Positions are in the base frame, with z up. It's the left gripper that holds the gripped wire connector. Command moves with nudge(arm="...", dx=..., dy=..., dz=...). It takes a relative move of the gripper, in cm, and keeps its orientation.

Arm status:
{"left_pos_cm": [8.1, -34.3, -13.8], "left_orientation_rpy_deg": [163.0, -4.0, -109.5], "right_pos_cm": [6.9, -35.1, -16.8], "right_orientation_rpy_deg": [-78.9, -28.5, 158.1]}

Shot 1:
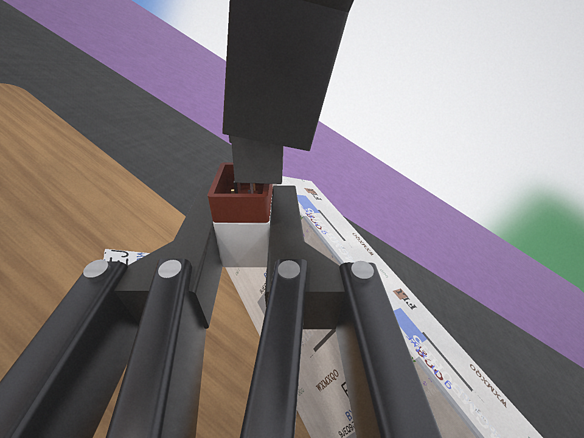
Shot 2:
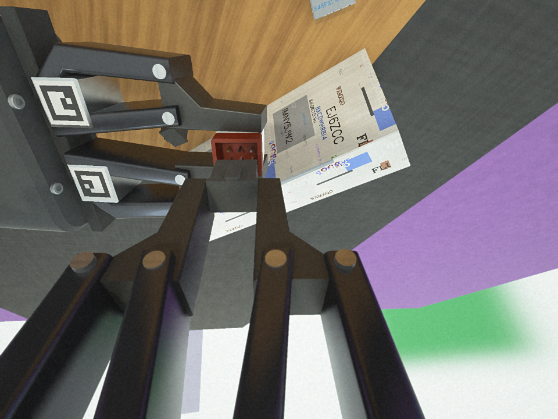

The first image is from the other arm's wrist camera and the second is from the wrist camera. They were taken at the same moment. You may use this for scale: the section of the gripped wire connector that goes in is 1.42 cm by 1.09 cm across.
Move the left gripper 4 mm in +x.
nudge(arm="left", dx=0.4, dy=0.0, dz=0.0)
